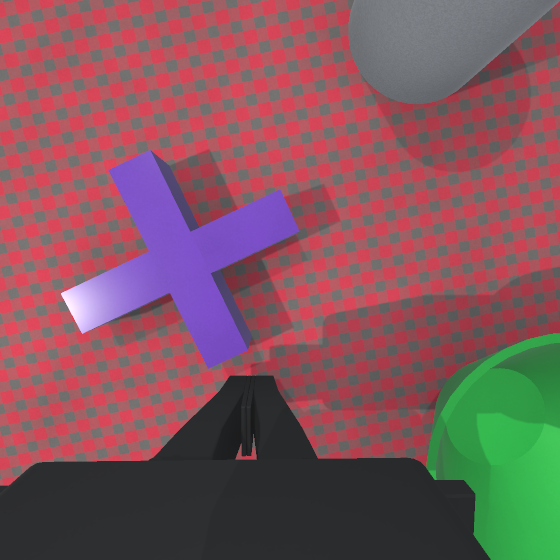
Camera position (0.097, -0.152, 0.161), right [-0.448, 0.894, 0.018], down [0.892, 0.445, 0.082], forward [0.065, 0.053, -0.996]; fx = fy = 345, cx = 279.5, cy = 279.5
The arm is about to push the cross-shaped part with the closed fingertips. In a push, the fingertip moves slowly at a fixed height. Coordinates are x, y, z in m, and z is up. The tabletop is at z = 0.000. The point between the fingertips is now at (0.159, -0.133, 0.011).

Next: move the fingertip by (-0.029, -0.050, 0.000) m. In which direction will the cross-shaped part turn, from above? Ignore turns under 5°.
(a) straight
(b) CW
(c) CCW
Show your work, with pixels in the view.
The push goes from (251, 395) to (177, 289).
In the view, it goes mostly up.
The center of mass is at (187, 261).
The push's line passes left of the center of mass.
Pushing up, left of the center of mass, turns it clockwise.
Answer: b
